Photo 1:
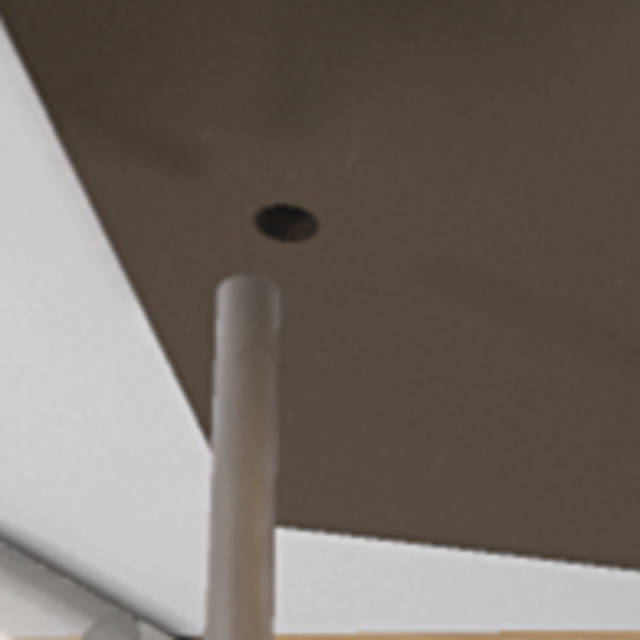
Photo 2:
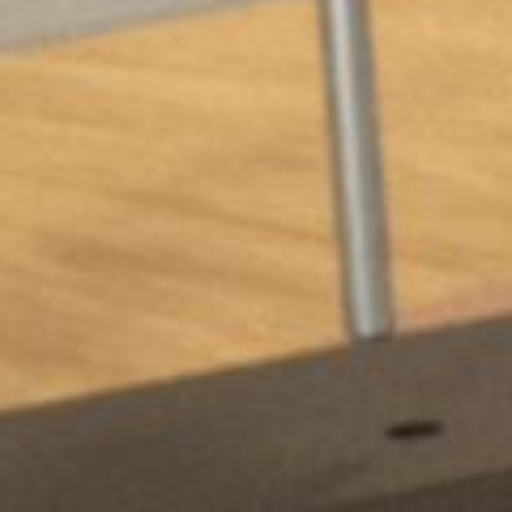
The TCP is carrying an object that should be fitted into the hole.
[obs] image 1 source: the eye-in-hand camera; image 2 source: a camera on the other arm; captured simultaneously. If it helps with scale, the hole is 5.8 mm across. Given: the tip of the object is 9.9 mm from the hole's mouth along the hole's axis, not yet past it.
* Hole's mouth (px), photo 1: [286, 223]
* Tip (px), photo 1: [248, 283]
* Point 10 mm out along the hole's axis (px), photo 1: [268, 309]
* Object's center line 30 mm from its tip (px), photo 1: [239, 617]
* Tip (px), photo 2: [370, 340]
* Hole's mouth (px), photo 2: [413, 430]
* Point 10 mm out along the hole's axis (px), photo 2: [403, 330]
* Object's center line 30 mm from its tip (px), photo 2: [344, 22]
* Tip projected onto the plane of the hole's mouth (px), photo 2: [381, 440]
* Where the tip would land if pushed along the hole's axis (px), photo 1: [266, 198]
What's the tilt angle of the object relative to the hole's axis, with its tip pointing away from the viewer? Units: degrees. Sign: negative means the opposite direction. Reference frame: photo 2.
-8.2
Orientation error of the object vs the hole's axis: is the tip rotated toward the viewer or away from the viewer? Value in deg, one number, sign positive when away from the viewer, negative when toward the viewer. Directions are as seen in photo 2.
-8.2
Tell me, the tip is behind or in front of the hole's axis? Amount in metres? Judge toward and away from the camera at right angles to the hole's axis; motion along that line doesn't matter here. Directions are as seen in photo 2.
In front, 0.0022 m
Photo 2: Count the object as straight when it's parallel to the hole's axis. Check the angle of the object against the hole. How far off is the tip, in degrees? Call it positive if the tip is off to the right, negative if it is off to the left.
-1.5°
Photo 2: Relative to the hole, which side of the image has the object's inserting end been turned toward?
Left
